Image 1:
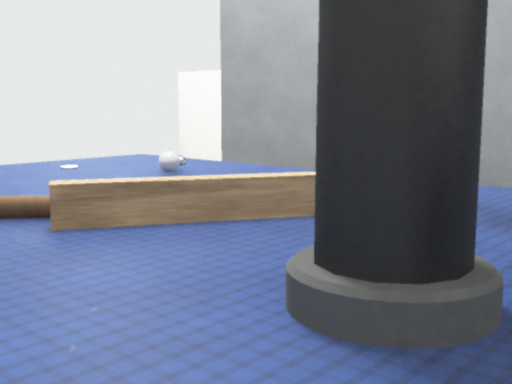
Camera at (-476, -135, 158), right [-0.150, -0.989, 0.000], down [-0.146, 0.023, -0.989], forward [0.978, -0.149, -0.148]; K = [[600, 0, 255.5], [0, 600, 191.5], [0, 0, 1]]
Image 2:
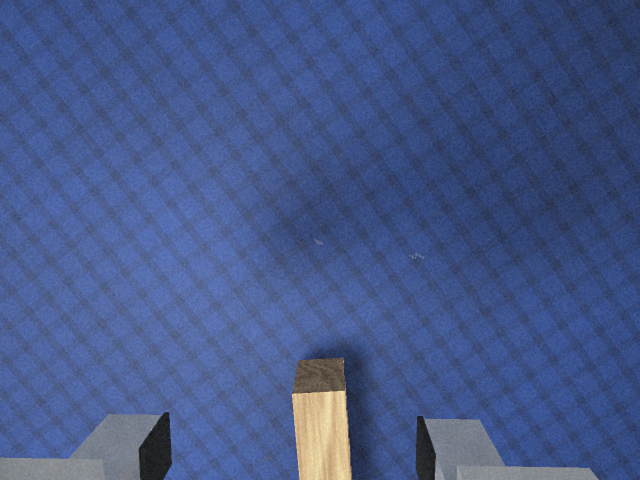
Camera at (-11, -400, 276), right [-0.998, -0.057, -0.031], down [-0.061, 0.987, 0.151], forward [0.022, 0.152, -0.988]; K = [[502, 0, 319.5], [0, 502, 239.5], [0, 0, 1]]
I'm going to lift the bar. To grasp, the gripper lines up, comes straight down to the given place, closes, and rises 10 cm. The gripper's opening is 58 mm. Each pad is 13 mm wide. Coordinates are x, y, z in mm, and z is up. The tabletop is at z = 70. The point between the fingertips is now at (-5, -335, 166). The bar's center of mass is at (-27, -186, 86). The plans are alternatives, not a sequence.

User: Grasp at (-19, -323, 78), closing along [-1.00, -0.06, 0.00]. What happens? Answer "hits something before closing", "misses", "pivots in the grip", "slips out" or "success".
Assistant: success

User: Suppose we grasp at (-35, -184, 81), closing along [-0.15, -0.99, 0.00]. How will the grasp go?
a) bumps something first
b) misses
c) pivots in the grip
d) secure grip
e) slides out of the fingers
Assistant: a

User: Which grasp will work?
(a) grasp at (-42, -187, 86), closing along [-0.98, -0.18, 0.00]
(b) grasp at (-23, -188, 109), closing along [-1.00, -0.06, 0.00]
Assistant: (a)
